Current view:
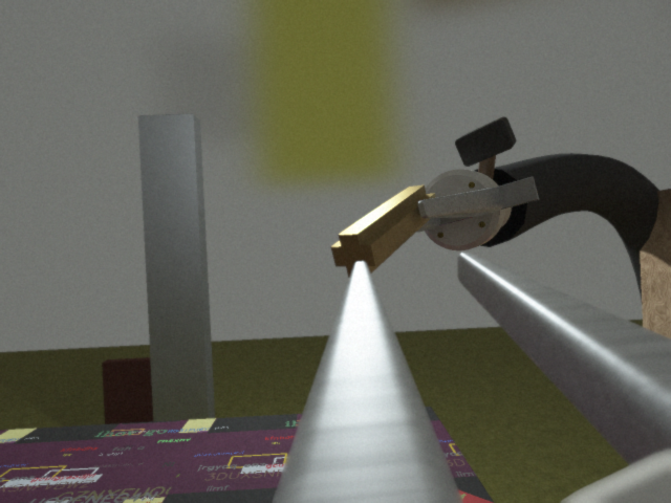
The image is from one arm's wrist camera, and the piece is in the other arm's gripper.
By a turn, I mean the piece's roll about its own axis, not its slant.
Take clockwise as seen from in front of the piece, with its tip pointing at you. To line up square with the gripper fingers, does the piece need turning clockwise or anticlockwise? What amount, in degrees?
10° anticlockwise
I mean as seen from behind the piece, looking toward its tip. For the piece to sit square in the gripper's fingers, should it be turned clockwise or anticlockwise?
Clockwise
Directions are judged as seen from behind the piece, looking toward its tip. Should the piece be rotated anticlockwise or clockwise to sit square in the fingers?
Clockwise
